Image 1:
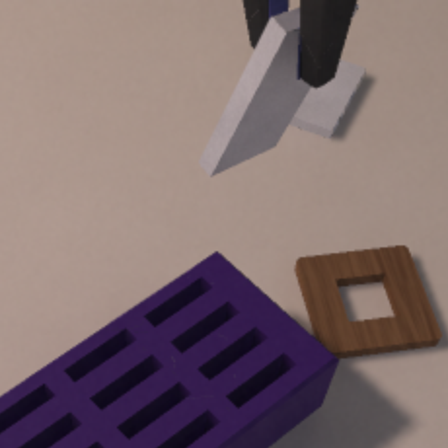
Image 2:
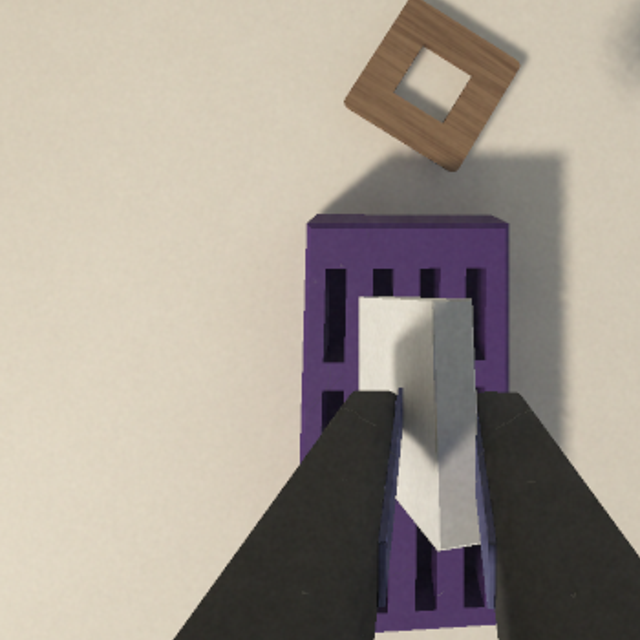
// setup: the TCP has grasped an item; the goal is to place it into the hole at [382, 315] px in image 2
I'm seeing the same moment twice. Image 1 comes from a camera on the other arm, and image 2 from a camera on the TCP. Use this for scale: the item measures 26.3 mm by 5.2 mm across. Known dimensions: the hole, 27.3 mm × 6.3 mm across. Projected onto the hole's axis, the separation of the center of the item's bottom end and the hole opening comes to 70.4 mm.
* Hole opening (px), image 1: [205, 326]
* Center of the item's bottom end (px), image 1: [237, 155]
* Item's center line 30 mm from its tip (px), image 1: [286, 67]
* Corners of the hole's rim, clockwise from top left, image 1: [169, 342], [228, 301], [240, 312], [181, 353]
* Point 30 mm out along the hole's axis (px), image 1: [212, 270]
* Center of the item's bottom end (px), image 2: [372, 370]
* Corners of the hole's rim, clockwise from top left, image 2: [373, 268], [393, 268], [392, 361], [371, 362]
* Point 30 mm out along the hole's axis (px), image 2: [383, 344]
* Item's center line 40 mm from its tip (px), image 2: [441, 409]
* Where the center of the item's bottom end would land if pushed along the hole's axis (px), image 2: [374, 290]
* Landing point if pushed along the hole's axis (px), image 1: [215, 311]
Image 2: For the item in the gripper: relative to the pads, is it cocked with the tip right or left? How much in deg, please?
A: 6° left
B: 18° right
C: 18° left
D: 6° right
C
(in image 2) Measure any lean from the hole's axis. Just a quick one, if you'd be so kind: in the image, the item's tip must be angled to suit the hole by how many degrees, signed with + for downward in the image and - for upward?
-11°
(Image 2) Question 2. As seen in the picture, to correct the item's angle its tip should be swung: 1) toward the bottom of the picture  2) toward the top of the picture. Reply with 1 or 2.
2
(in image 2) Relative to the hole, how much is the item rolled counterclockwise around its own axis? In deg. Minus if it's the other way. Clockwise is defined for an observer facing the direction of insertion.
0
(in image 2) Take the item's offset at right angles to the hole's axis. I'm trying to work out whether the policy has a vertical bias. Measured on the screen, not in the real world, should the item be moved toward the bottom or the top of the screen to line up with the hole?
Bottom
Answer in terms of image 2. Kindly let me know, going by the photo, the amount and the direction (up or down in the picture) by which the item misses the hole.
Up, 7 mm
